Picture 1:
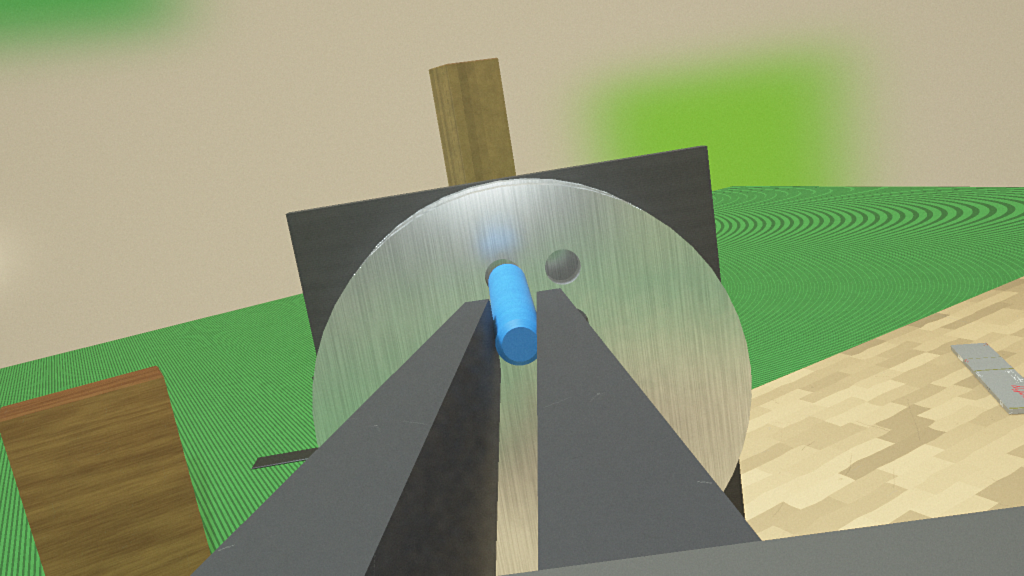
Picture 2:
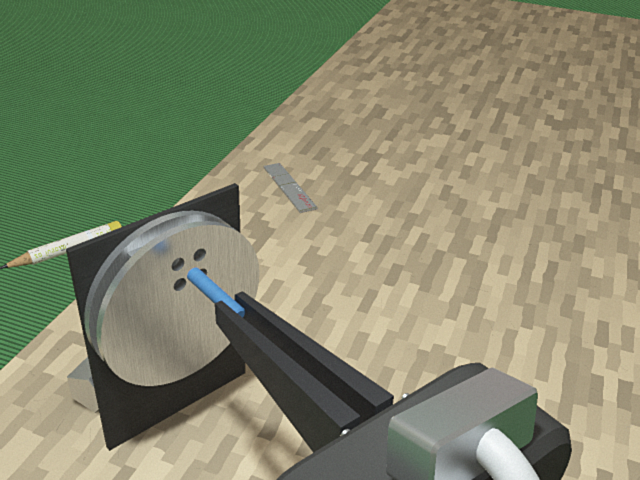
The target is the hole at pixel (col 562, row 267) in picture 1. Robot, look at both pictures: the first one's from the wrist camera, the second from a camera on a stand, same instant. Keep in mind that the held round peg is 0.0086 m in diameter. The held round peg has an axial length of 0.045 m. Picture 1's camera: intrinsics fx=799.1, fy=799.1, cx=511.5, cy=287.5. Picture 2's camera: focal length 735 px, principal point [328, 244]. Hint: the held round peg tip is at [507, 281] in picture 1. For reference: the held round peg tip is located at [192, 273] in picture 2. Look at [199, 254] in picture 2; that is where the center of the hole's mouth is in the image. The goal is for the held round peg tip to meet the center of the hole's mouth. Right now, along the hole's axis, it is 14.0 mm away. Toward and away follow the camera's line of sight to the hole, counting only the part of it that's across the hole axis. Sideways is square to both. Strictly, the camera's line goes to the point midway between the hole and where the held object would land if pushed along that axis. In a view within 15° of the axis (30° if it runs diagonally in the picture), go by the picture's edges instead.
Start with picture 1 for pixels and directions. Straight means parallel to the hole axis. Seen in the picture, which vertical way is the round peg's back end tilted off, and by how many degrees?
Down, 3°
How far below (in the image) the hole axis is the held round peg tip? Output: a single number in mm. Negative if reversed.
0.5
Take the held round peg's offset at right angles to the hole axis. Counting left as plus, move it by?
-14.3 mm
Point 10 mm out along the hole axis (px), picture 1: [567, 274]
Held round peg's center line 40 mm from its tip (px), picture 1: [518, 335]
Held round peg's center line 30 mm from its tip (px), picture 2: [223, 301]
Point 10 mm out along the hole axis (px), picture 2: [209, 262]
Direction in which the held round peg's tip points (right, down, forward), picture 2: [-0.67, -0.49, 0.56]
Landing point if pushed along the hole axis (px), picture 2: [178, 261]
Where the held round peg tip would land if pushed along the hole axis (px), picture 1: [504, 269]
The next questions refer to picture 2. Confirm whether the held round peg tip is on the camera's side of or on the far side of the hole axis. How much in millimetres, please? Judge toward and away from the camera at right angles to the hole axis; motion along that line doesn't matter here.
Camera's side, 9.5 mm
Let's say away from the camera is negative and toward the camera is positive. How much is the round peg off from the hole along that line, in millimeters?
+9.5 mm
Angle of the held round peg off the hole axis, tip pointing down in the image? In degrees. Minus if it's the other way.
-1
